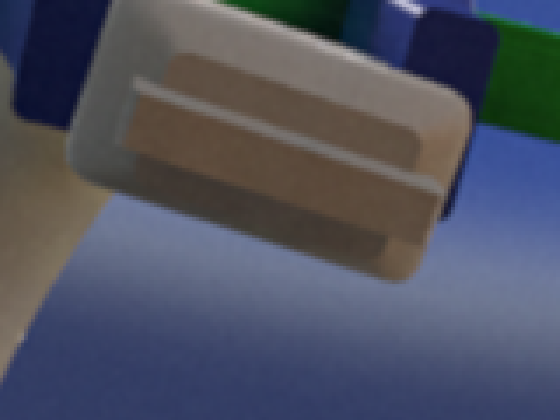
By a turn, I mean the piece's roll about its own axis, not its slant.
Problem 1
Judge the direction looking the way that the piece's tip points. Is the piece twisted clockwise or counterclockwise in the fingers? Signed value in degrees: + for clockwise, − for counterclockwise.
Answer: -5

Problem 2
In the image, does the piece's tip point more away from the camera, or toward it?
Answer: Toward
